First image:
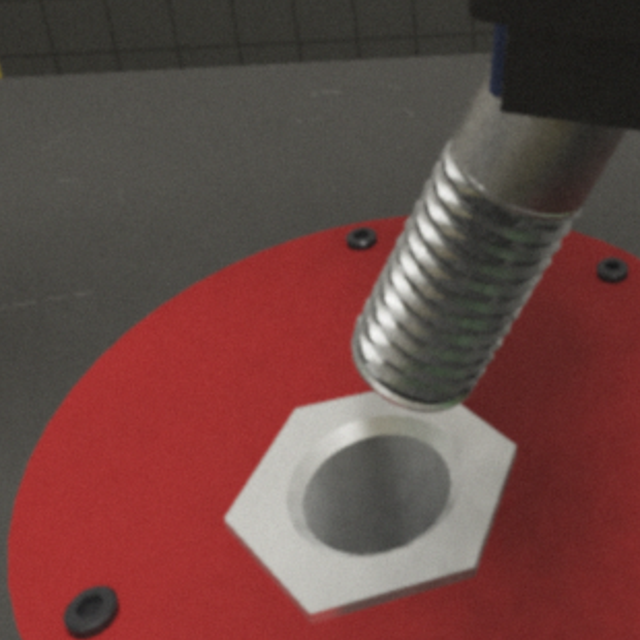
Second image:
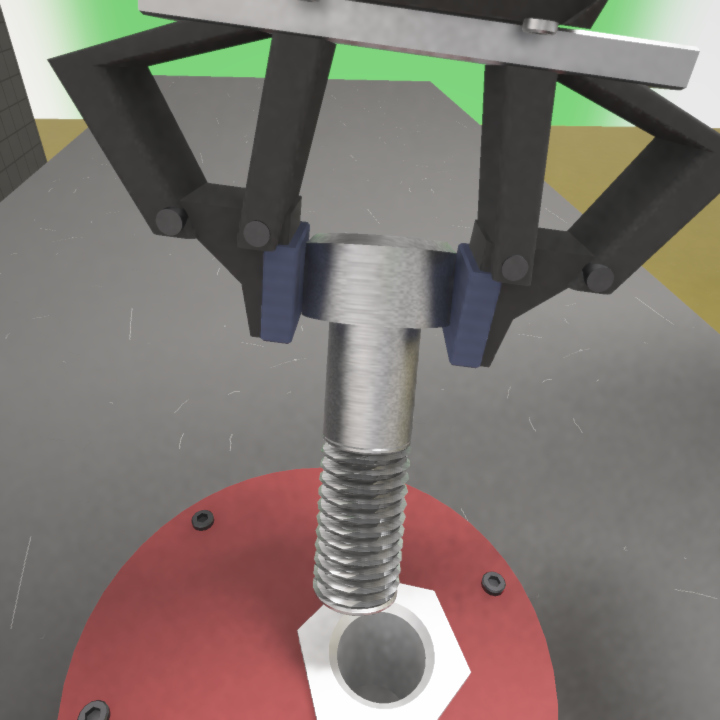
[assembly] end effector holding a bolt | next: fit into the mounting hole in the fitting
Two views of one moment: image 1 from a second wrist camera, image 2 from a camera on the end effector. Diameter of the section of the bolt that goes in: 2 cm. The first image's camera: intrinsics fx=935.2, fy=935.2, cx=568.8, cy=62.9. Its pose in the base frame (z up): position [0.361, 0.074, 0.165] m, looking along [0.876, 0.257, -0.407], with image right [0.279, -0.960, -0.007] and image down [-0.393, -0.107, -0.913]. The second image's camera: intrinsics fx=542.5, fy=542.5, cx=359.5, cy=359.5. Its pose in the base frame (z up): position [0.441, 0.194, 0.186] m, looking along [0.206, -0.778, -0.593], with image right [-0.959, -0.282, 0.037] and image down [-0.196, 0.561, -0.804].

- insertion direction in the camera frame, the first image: [0.01, 0.91, 0.41]
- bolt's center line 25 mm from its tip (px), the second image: [363, 488]
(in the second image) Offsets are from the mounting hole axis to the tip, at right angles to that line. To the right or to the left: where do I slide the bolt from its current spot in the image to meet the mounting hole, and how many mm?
To the right, 7.5 mm
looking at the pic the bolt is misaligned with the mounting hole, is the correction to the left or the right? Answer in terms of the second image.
to the right
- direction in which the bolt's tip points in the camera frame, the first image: [-0.44, 0.81, 0.40]
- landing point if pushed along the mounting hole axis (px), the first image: [420, 443]
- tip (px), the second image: [355, 591]
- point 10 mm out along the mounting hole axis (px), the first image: [370, 429]
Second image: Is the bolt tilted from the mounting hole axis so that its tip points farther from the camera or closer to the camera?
closer
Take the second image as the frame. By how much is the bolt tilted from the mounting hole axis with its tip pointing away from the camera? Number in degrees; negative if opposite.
-27
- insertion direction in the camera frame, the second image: [-0.04, 0.80, 0.59]
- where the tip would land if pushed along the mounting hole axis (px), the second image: [353, 627]
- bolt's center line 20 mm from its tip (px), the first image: [466, 261]
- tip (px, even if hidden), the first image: [412, 360]
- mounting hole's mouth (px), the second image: [381, 650]
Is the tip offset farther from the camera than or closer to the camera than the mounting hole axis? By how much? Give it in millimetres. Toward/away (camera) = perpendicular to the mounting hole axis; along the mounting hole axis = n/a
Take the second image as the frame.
4.8 mm farther
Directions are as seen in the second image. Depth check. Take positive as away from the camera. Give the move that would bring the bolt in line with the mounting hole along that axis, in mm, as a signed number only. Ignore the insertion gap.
-4.8
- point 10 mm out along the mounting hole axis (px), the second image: [384, 629]
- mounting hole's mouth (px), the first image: [376, 480]
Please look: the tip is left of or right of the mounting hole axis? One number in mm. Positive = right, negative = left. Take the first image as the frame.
+7.0
